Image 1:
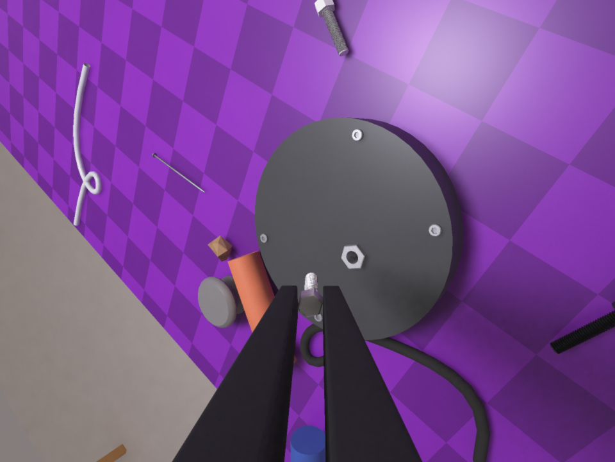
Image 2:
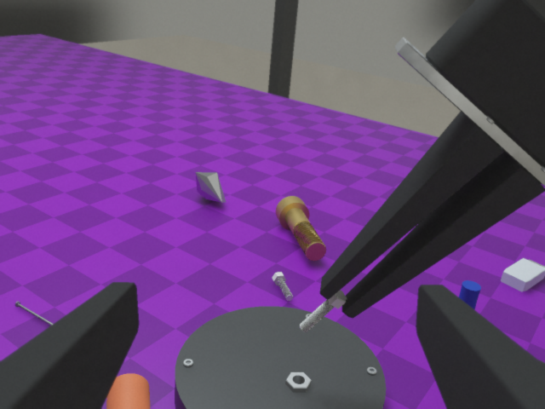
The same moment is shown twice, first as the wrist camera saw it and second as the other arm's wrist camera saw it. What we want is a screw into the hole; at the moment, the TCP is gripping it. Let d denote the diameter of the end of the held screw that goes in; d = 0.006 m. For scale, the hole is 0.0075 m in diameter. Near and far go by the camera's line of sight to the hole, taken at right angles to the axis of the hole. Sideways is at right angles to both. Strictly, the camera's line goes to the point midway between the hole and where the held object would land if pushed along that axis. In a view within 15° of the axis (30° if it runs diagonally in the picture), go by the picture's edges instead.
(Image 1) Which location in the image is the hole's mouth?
(352, 257)
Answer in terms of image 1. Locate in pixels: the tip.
(311, 278)
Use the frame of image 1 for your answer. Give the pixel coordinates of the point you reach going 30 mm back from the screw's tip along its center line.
(310, 304)
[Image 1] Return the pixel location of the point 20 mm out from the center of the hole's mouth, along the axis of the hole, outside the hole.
(333, 268)
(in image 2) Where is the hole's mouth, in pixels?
(298, 379)
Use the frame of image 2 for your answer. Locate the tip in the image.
(303, 328)
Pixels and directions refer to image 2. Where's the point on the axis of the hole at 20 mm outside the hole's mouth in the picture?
(302, 353)
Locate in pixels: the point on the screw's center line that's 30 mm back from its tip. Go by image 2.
(339, 295)
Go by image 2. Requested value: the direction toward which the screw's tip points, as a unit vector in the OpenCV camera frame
[-0.62, 0.68, 0.39]
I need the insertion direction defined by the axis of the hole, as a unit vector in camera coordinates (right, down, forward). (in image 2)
[-0.08, 0.90, 0.42]
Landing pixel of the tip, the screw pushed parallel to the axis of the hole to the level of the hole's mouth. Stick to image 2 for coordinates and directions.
(296, 379)
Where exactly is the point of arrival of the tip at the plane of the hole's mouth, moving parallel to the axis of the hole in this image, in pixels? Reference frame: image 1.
(350, 257)
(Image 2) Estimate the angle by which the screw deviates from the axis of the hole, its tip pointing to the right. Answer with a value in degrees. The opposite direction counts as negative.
-34
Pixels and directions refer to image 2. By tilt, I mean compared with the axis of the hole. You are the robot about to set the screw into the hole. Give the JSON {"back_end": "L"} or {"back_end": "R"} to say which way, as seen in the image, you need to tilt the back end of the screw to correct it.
{"back_end": "L"}
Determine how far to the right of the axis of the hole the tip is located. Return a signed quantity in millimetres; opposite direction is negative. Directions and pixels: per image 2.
-1.3
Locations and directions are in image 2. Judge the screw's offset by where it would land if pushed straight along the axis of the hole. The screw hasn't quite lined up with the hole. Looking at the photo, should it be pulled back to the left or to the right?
It should be pulled back to the right.
